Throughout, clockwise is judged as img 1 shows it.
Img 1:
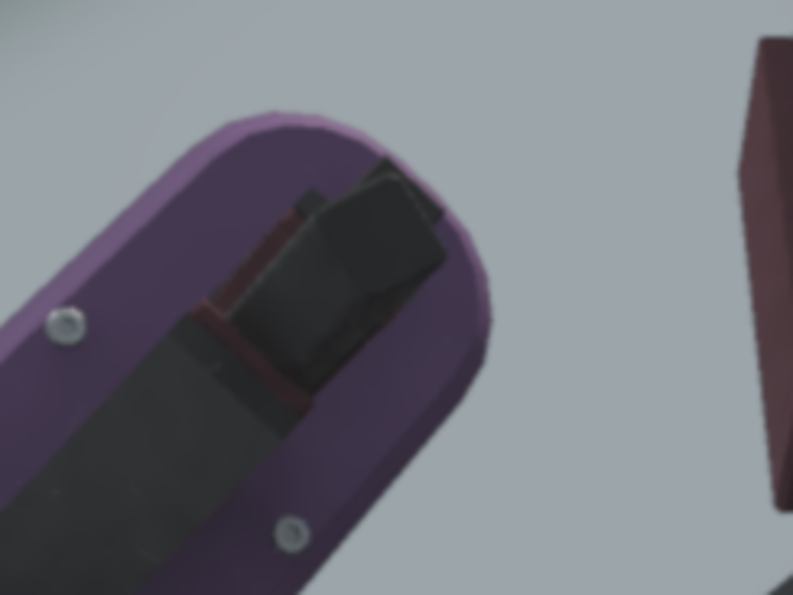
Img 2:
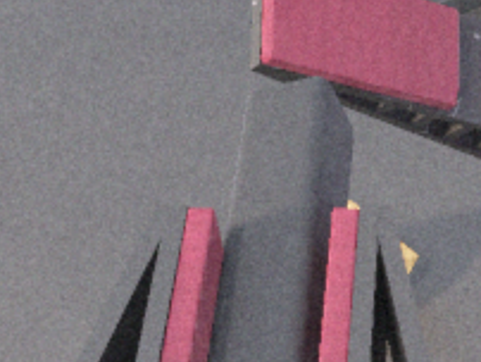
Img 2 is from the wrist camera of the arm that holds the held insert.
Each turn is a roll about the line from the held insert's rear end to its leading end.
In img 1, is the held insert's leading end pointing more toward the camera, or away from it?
Toward

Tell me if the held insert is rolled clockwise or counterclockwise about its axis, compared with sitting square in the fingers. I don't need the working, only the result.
Clockwise
